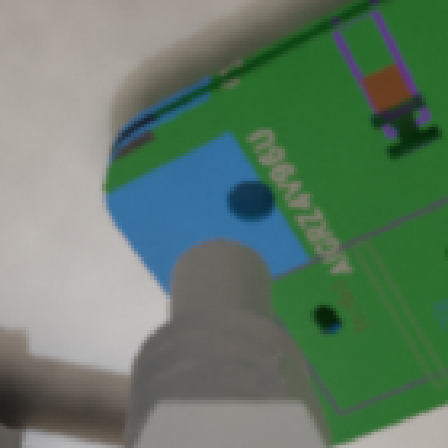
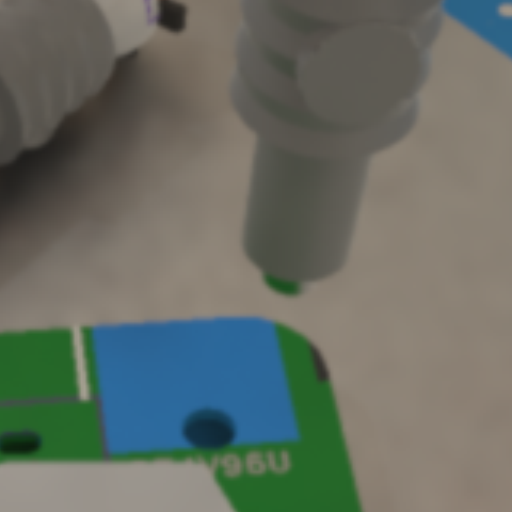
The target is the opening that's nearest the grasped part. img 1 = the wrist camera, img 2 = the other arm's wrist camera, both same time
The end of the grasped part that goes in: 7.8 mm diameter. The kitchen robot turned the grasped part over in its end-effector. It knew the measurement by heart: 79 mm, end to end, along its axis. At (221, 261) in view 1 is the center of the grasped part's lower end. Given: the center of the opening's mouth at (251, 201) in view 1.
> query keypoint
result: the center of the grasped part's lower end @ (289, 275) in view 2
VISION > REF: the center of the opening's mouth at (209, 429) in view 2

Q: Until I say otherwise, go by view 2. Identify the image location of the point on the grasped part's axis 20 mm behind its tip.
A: (312, 155)

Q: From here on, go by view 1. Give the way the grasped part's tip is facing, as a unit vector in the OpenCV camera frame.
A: [0.00, -0.62, 0.79]

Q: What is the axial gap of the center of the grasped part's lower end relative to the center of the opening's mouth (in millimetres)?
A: 29.8 mm

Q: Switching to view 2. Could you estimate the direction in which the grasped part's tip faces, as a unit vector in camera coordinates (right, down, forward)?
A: [-0.03, 0.53, 0.85]

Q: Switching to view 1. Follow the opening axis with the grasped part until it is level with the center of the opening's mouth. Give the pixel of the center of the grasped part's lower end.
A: (226, 160)

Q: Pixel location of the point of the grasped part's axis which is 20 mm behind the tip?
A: (220, 340)

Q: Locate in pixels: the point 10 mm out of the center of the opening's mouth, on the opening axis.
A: (250, 233)

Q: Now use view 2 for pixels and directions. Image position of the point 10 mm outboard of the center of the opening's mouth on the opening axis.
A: (213, 382)

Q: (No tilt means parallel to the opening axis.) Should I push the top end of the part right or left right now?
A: Left

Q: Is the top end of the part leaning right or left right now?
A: Right

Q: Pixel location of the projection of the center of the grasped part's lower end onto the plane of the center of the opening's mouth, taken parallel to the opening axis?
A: (268, 426)

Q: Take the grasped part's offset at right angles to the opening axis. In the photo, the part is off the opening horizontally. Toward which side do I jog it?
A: The left side

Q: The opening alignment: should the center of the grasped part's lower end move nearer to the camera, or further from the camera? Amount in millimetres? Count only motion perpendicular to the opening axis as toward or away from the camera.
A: nearer, 1.8 mm

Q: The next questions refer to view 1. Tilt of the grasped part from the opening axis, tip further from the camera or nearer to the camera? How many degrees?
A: further, 2°

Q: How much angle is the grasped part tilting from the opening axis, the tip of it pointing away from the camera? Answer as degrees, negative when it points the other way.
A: +2
